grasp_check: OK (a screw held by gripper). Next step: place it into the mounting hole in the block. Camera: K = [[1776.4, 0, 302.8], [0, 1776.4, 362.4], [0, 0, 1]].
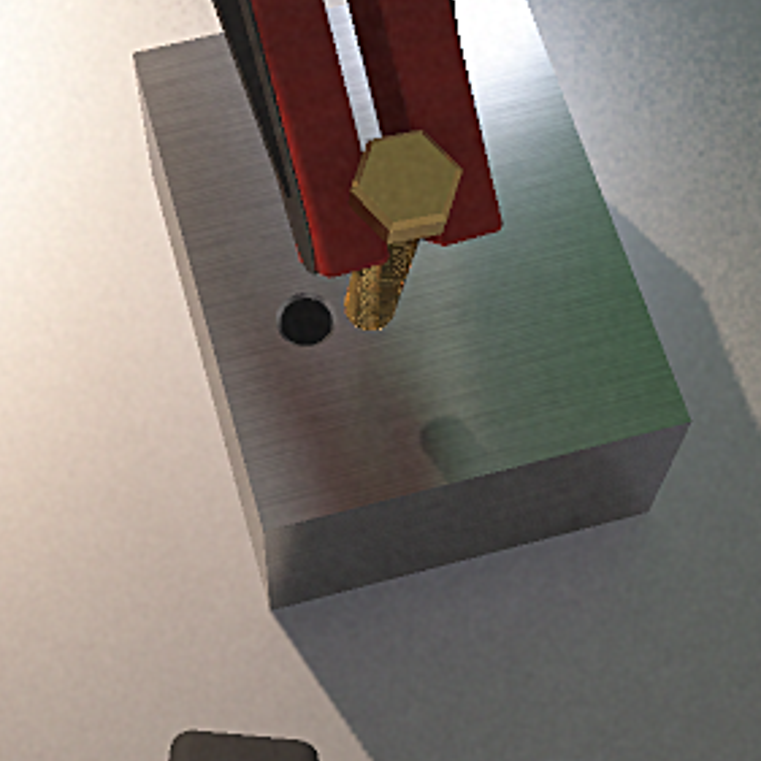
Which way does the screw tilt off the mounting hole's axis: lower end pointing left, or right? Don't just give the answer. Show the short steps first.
Lower end at (369, 307)
30 mm back along its center line: (397, 211)
If it were straight, that would be at (377, 169)
The difference has a component of 20.6 px right
At about 10.17 px/mm, that's 20.6 / 10.17 = 2.0 mm
Its rear end leans asin(2.0 / 30) = 4° that way, so its lower end points left
=> left
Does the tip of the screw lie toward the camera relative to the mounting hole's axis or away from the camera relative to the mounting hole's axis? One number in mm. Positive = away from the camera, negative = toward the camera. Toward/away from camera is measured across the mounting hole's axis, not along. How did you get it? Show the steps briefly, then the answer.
Lower end at (369, 307), mounting hole at (306, 319)
Gap along the axis ≈ 9.6 mm
Pushed straight in, it lands at (367, 343)
Its miss has a component of 22.9 px toward the camera
Scale that way ≈ 7.52 px/mm
Offset = 22.9 / 7.52 = 3.0 mm
=> -3.0
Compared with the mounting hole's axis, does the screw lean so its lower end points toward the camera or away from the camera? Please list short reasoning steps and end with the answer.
Lower end at (369, 307)
30 mm back along its center line: (397, 211)
If it were straight, that would be at (377, 169)
The difference has a component of 39.4 px toward the camera
At about 8.78 px/mm, that's 39.4 / 8.78 = 4.5 mm
Its rear end leans asin(4.5 / 30) = 9° that way, so its lower end points away from the camera
=> away
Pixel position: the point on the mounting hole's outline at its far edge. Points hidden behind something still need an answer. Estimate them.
(307, 296)
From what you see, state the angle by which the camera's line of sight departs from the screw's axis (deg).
19 degrees
